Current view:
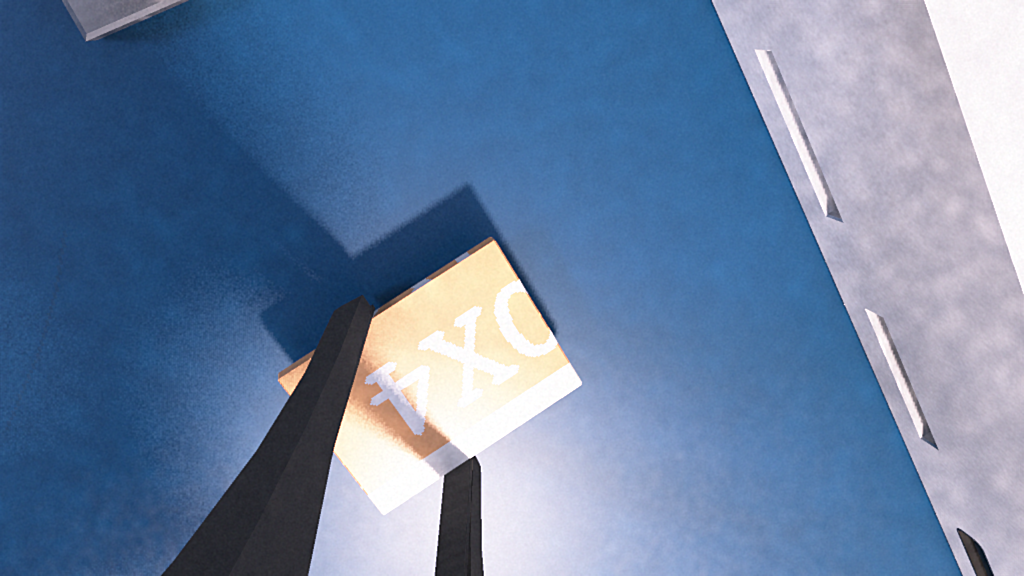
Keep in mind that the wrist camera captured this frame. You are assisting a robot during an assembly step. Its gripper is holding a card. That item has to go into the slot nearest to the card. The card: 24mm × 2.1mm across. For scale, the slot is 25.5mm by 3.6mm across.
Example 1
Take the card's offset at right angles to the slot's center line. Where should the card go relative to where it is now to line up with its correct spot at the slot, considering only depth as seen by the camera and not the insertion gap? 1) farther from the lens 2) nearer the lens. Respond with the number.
2
